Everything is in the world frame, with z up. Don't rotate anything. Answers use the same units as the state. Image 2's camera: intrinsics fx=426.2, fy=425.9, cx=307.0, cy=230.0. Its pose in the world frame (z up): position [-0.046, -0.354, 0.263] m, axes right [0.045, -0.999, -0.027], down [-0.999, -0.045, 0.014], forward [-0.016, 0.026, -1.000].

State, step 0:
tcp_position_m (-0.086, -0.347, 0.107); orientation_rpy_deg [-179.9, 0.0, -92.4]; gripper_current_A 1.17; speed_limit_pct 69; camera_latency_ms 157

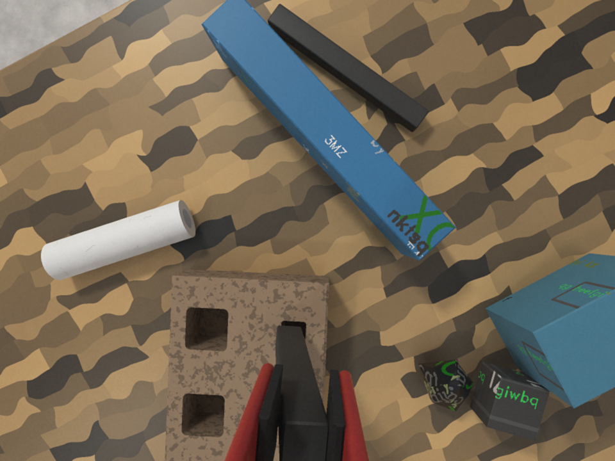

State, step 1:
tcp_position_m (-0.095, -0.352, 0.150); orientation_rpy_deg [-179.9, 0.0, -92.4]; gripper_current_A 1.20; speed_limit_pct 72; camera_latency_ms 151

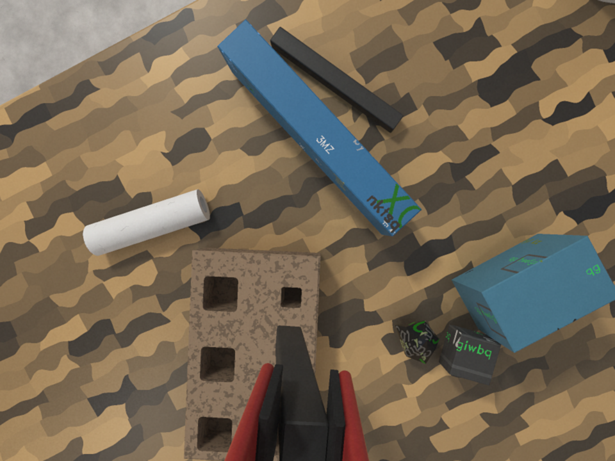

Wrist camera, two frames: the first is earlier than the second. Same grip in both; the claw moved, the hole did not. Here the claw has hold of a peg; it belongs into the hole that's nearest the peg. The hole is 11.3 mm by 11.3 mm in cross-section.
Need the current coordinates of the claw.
(-0.095, -0.352, 0.150)
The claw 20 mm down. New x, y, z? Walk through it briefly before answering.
Now at (-0.095, -0.352, 0.150)
Move by (0.000, 0.000, -0.020)
x: -0.095 + 0.000 = -0.095
y: -0.352 + 0.000 = -0.352
z: 0.150 - 0.020 = 0.130
So: (-0.095, -0.352, 0.130)
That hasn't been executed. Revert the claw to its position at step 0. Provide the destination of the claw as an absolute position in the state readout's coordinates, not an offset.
(-0.086, -0.347, 0.107)
